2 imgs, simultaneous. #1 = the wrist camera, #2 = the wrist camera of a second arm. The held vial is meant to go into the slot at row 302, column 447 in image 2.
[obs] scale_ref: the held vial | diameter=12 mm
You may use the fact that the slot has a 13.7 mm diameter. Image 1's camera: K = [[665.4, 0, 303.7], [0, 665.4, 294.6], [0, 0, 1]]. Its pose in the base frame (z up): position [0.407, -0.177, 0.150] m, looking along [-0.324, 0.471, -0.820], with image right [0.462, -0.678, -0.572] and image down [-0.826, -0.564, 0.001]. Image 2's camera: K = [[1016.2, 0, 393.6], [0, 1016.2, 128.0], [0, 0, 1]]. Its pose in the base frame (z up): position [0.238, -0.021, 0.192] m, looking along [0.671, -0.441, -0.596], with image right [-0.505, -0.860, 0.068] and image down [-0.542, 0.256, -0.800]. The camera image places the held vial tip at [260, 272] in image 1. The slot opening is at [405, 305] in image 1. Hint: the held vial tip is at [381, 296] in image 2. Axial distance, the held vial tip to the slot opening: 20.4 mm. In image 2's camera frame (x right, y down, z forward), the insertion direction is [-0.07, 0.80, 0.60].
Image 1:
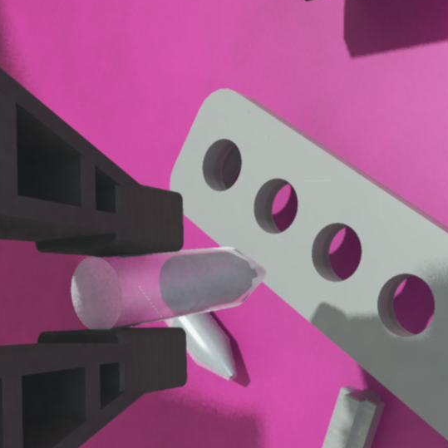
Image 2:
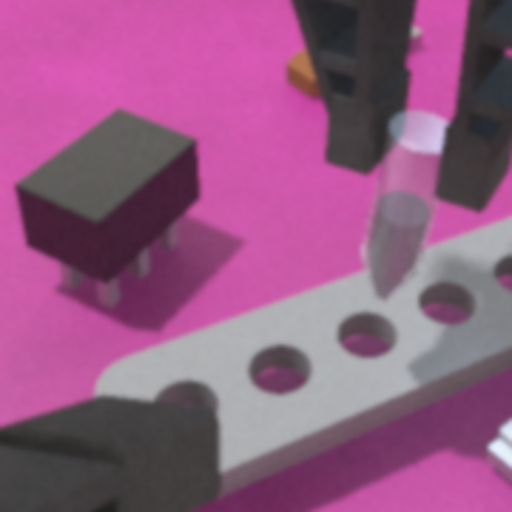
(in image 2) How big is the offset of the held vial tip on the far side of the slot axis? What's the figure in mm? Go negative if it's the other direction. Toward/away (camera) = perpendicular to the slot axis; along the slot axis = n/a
-20.1
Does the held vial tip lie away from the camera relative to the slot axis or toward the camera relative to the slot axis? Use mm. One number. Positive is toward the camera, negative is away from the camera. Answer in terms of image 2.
20.1
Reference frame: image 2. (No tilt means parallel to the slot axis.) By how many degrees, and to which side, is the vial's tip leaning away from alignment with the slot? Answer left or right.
6 degrees, left
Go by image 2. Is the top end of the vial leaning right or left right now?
Right
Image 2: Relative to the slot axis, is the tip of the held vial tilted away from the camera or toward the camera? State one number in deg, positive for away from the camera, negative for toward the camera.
0
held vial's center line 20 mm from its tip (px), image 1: [196, 281]
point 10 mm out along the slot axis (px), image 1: [383, 305]
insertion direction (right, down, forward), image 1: [0.57, 0.00, 0.82]
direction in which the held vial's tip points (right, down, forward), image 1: [0.54, -0.11, 0.83]
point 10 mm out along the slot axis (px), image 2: [451, 272]
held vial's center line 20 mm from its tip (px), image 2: [399, 225]
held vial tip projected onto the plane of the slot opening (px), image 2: [375, 361]
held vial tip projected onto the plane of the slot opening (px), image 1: [314, 275]
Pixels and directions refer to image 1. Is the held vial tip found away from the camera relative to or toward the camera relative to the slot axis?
away
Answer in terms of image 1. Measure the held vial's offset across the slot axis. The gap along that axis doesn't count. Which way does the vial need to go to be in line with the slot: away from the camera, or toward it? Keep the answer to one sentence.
It needs to go toward the camera.
